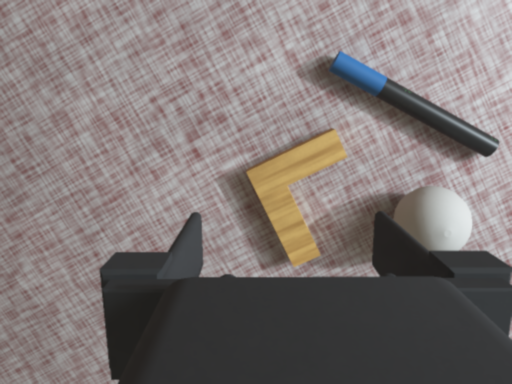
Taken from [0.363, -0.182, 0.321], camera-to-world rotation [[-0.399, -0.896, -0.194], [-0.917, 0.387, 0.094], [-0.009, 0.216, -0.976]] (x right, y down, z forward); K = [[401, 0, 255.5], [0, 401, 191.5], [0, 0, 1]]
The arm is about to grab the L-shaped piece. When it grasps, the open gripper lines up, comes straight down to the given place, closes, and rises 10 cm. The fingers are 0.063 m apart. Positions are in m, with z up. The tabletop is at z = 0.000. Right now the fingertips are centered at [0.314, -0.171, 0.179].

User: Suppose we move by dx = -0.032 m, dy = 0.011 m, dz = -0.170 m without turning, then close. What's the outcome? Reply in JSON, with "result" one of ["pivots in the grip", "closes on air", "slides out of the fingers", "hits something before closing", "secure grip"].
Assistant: {"result": "secure grip"}

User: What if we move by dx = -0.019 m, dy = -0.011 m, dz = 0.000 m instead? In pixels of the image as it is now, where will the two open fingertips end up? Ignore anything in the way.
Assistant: [249, 273] and [416, 272]

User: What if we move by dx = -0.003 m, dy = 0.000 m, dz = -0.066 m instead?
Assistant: [222, 204] and [340, 203]

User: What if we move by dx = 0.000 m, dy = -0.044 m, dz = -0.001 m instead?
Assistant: [313, 193] and [486, 192]

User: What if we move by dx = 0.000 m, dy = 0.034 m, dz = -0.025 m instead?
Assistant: [142, 249] and [284, 248]

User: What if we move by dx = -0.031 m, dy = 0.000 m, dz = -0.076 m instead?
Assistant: [243, 242] and [354, 242]

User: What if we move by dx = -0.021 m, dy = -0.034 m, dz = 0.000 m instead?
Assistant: [307, 254] and [476, 253]

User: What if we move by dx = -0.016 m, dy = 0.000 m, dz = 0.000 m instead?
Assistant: [220, 276] and [386, 276]
